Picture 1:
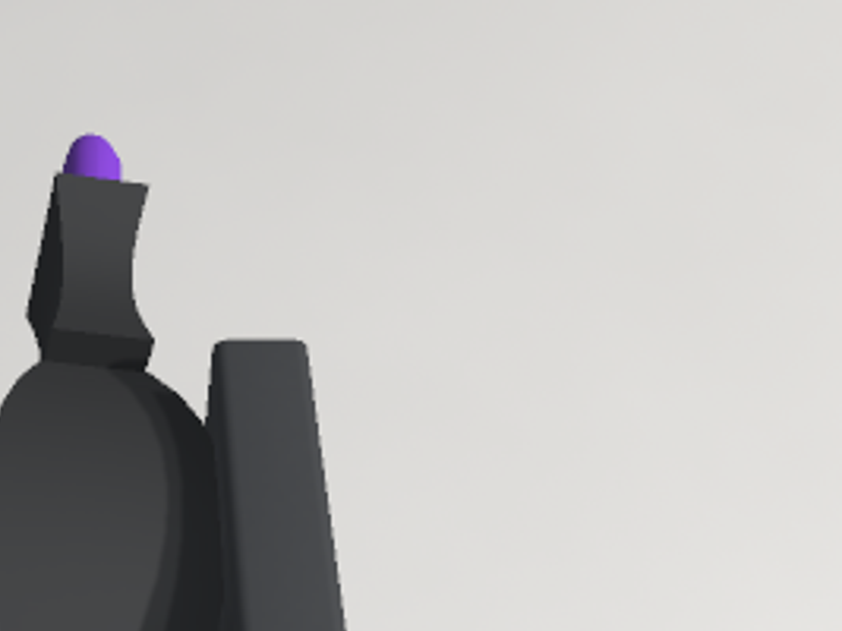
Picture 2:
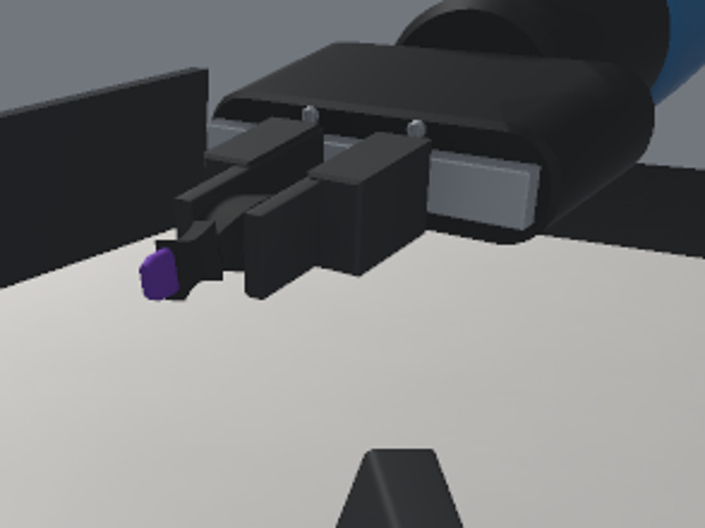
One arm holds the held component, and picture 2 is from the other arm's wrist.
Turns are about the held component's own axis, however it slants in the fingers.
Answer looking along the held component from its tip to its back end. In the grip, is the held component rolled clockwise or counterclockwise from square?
Counterclockwise

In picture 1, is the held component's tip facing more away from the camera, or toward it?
Away
